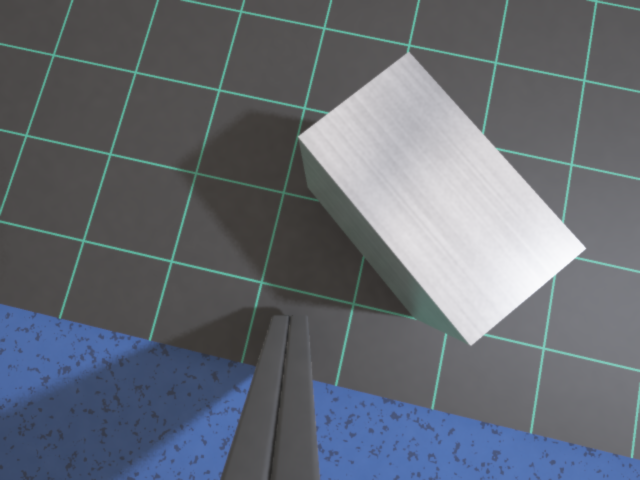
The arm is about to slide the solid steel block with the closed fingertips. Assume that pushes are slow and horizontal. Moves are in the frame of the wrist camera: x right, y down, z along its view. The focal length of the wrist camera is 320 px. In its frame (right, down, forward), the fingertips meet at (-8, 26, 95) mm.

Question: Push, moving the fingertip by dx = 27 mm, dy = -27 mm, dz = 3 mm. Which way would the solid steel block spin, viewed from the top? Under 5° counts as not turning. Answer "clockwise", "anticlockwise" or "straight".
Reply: straight

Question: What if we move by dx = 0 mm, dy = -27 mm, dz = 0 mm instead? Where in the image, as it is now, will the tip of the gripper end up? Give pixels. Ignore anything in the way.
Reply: (291, 235)

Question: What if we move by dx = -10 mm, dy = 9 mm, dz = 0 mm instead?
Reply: (256, 357)
